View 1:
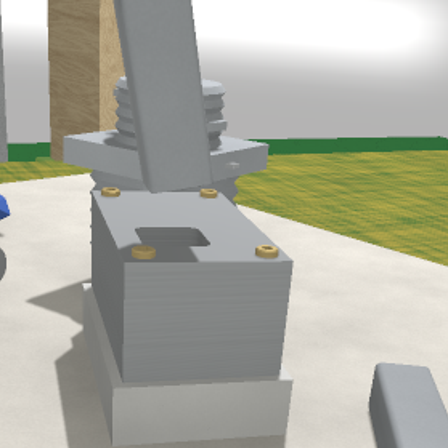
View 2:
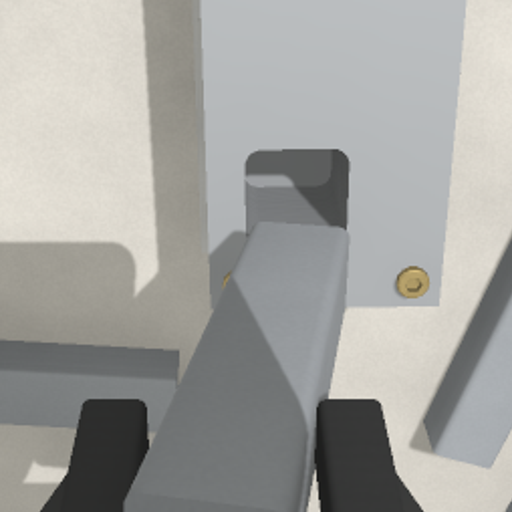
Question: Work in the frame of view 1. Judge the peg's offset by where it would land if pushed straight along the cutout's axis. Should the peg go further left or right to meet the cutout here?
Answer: left
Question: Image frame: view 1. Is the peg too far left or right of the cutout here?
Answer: right
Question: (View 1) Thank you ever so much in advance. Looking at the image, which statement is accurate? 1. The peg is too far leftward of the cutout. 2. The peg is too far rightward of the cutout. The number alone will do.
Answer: 2
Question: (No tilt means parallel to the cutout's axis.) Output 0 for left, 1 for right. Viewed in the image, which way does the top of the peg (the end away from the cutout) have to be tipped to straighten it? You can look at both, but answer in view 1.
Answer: 1
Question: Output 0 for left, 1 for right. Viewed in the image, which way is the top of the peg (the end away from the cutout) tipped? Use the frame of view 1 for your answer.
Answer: 0
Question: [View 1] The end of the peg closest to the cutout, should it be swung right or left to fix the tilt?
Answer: It should be swung left.
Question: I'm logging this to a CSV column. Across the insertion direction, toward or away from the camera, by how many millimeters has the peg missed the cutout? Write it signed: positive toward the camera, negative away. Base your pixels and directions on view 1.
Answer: 6
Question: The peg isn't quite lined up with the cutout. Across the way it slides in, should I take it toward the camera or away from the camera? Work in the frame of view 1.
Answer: away
